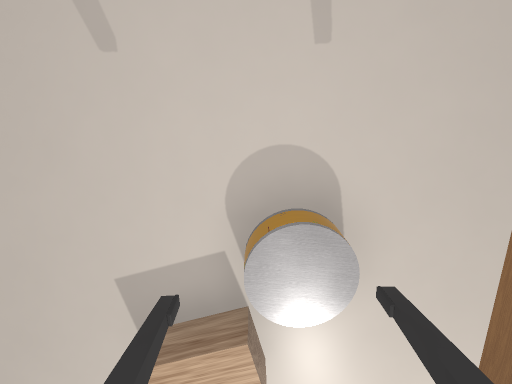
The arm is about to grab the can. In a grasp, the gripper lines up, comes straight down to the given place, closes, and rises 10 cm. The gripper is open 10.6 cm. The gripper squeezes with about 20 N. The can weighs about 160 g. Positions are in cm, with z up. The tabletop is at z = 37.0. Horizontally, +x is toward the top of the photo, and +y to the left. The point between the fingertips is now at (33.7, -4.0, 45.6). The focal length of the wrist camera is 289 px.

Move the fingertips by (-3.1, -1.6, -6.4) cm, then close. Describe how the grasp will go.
It's held firmly, and lifts cleanly.
